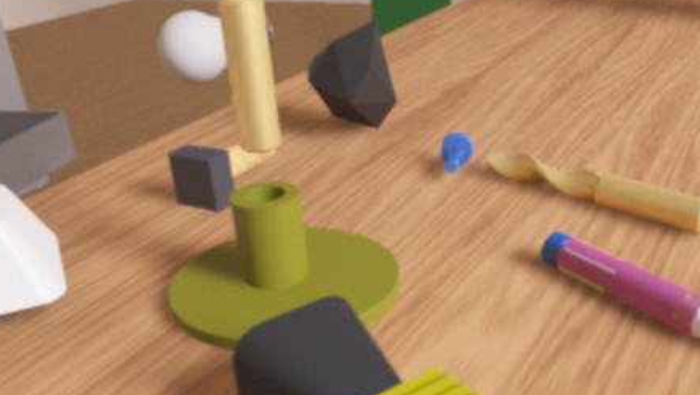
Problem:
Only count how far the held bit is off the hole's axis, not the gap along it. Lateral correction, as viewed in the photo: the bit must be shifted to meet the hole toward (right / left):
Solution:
Left

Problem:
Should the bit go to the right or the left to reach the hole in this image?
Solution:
The left
